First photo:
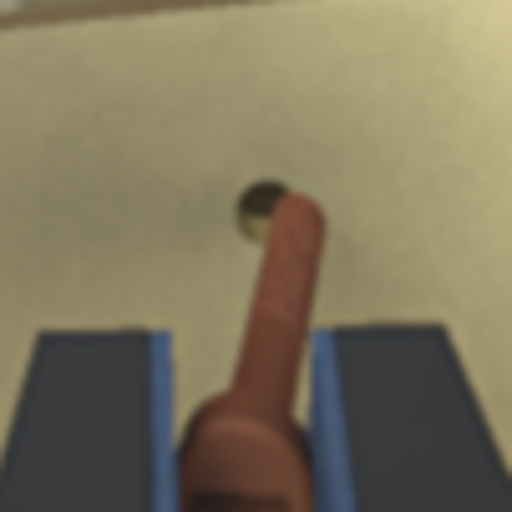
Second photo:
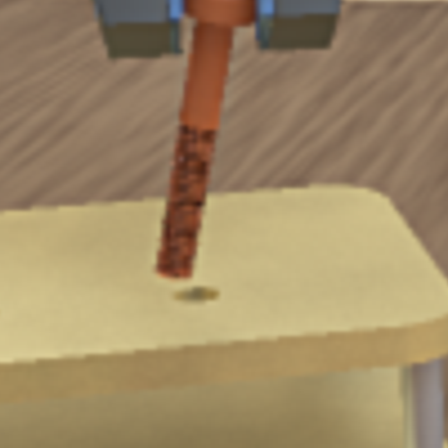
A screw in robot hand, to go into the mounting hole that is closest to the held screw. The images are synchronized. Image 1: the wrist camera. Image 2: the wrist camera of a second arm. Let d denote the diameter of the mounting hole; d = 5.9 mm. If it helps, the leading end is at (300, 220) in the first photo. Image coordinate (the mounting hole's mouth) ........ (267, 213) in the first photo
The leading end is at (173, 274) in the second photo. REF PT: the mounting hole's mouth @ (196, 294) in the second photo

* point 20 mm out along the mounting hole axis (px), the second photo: (186, 137)
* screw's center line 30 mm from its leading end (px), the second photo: (213, 36)
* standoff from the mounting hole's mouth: 3.1 mm
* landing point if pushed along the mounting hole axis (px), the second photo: (175, 298)
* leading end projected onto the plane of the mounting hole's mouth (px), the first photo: (296, 203)

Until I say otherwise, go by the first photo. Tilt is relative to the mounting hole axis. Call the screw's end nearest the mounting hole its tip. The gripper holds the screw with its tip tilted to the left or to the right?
The tip is tilted to the right.

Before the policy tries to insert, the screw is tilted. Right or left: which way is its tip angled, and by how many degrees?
Right, 12.2 degrees

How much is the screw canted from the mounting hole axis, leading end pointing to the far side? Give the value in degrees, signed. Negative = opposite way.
3.2

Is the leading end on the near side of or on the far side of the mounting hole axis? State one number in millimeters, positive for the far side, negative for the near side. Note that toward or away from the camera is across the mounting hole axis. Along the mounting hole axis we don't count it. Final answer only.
-0.3

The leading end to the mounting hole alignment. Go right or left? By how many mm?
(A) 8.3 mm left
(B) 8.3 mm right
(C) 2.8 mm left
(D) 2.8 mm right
C

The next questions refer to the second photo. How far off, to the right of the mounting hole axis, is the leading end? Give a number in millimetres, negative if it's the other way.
-2.7
